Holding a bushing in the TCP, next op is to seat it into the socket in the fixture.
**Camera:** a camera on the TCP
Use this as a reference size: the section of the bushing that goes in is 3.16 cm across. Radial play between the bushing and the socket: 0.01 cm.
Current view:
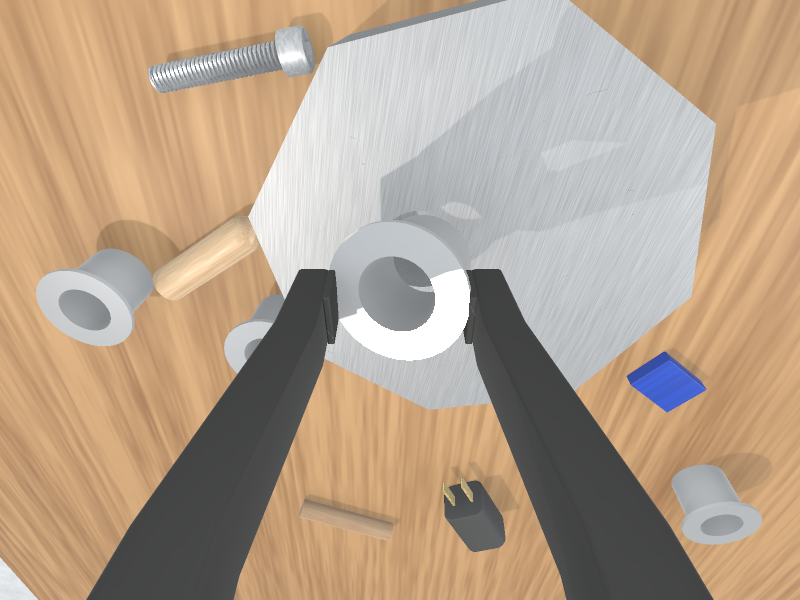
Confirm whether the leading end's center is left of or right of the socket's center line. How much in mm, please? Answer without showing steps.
Right, 1.8 mm
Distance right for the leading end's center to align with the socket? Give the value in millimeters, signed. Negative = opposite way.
-1.8
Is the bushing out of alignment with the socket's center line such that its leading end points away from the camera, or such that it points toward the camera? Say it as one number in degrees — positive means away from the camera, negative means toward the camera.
9
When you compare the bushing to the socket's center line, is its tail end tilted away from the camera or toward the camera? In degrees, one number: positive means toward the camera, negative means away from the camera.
9
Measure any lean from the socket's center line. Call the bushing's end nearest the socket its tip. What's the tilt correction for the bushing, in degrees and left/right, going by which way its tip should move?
15° left
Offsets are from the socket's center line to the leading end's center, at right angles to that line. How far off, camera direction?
3.8 mm too close to the camera.
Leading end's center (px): (425, 260)
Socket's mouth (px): (420, 250)
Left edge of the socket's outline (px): (378, 248)
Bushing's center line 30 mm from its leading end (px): (396, 294)
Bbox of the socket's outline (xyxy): [378, 210, 463, 286]
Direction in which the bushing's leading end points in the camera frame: [0.32, -0.40, 0.86]
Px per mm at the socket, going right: 2.7
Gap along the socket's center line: 13.7 mm
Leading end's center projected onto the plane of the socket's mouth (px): (426, 242)
